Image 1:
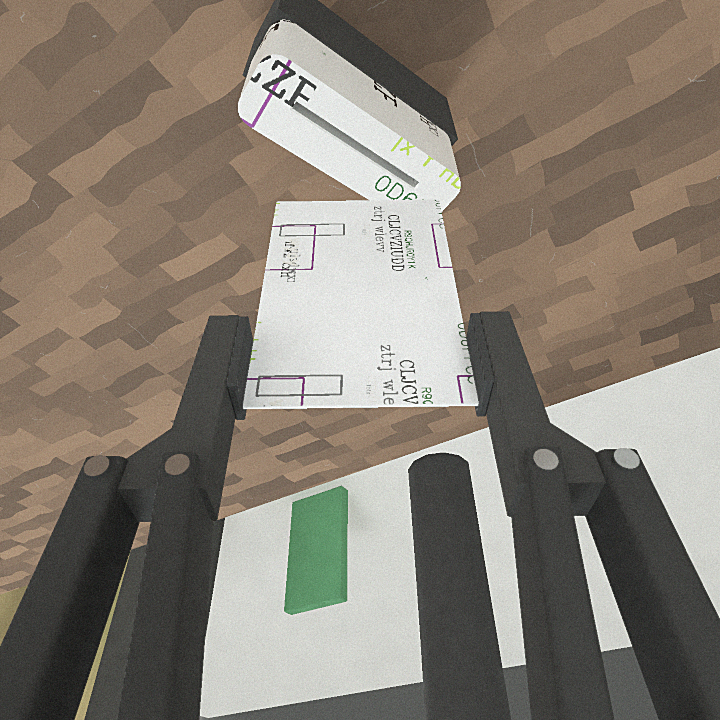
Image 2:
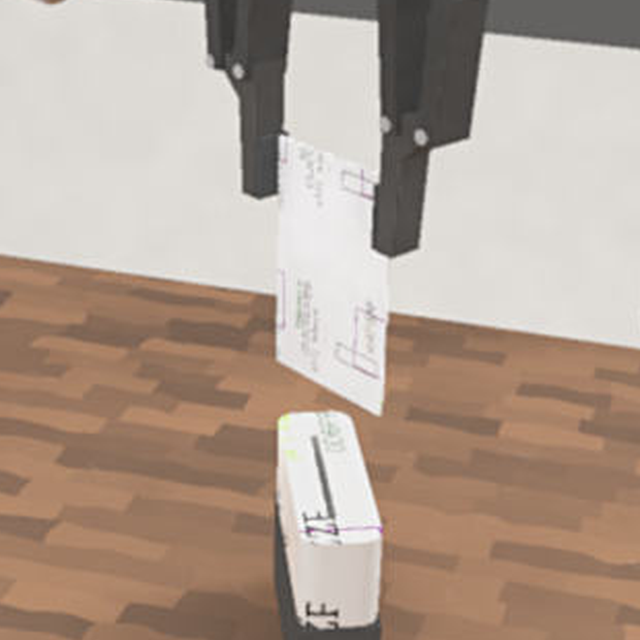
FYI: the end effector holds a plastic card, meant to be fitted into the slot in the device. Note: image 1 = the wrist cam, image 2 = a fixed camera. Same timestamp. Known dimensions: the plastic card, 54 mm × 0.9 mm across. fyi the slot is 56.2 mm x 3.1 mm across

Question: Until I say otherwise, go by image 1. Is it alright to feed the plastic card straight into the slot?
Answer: No. Roll the plastic card 35.5 degrees clockwise, as seen from its tail end. Then guide it straight in.
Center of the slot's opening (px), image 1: (358, 147)
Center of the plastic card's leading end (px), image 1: (357, 201)
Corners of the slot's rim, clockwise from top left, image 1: (296, 101), (419, 182), (414, 188), (291, 109)
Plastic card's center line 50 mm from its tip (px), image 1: (359, 301)
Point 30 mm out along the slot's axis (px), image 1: (359, 190)
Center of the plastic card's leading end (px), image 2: (327, 387)
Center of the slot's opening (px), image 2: (322, 472)
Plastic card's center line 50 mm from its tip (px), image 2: (331, 257)
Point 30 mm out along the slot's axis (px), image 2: (324, 401)
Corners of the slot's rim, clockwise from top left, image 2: (309, 433), (317, 433), (336, 515), (327, 515)
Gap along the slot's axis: 36.1 mm
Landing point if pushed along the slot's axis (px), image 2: (324, 473)
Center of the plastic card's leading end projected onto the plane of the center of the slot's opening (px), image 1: (357, 149)
